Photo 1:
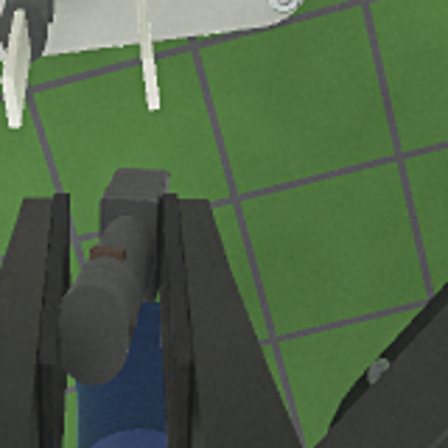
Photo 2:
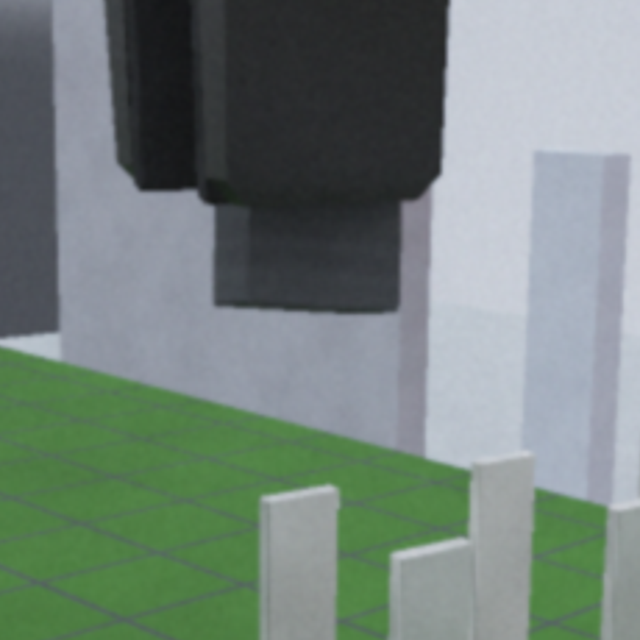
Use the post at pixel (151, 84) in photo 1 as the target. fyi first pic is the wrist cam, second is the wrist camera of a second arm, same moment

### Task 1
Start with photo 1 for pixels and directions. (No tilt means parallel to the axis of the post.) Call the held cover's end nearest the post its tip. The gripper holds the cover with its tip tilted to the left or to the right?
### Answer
The tip is tilted to the right.
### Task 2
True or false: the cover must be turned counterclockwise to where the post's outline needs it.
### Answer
True
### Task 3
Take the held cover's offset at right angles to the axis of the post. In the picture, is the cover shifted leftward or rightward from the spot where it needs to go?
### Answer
It's shifted leftward.
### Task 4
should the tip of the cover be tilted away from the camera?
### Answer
no
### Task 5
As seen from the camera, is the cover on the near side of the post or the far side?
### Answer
far
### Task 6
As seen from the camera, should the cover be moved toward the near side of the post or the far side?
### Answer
near
